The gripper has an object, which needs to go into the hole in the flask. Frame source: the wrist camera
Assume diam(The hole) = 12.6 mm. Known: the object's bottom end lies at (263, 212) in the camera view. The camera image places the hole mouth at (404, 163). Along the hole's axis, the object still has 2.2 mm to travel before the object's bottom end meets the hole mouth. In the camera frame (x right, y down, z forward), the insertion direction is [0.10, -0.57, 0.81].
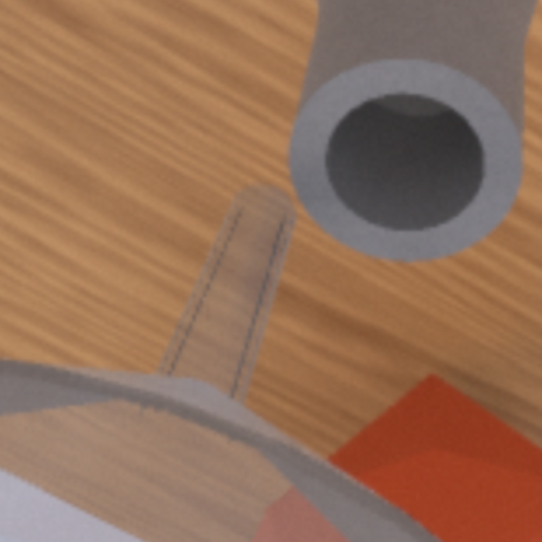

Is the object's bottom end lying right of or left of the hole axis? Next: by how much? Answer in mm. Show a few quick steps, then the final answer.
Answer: Tip at (263, 212), hole at (404, 163)
Gap along the axis ≈ 2.2 mm
Pushed straight in, it lands at (267, 197)
Its miss has a component of 129.3 px left
Scale that way ≈ 12.55 px/mm
Offset = 129.3 / 12.55 = 10.3 mm
So: left, 10.3 mm

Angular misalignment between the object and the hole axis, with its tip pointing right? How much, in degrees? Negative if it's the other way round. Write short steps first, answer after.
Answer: Tip at (263, 212)
30 mm back along its center line: (180, 441)
If it were straight, that would be at (205, 455)
The difference has a component of 27.2 px left
At about 15.22 px/mm, that's 27.2 / 15.22 = 1.8 mm
Its rear end leans asin(1.8 / 30) = 3° that way, so its tip points right
So: 3

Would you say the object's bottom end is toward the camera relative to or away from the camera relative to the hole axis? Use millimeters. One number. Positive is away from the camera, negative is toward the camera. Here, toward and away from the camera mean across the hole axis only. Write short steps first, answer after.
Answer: Tip at (263, 212), hole at (404, 163)
Gap along the axis ≈ 2.2 mm
Pushed straight in, it lands at (267, 197)
Its miss has a component of 58.1 px away from the camera
Scale that way ≈ 10.7 px/mm
Offset = 58.1 / 10.7 = 5.4 mm
So: 5.4

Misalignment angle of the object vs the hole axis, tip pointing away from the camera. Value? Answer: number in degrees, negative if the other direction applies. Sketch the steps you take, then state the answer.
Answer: If it were straight, the object would be seen about 33° from end-on
It's seen about 32° from end-on
Its rear end leans 33 - 32 = 1° toward the camera, so its tip points away from the camera
So: 1
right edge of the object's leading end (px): (295, 219)
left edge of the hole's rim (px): (326, 149)
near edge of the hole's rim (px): (419, 94)
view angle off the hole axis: 31°
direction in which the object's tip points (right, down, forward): [0.15, -0.54, 0.83]
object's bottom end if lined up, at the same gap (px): (403, 178)
